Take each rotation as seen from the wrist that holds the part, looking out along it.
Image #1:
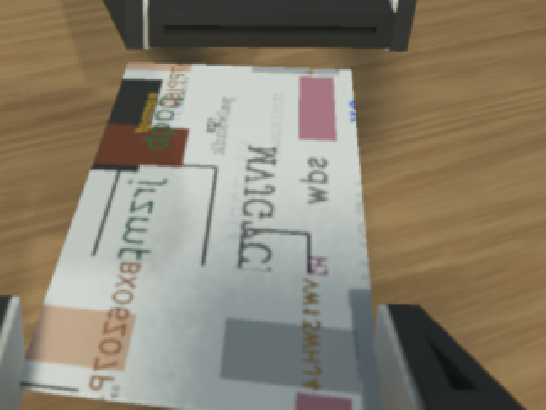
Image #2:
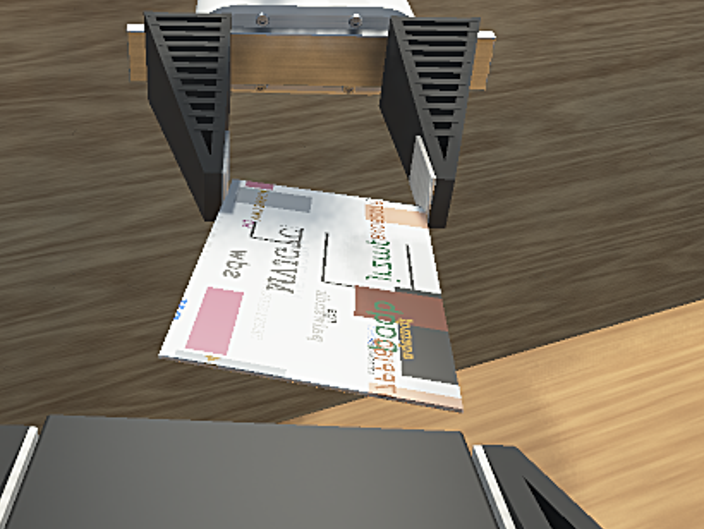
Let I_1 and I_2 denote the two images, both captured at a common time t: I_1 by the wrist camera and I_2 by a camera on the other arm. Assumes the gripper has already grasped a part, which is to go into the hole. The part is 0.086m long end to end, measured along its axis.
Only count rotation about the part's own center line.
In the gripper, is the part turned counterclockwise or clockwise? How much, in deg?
4 deg counterclockwise

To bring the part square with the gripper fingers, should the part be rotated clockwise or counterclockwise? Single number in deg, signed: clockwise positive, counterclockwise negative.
4
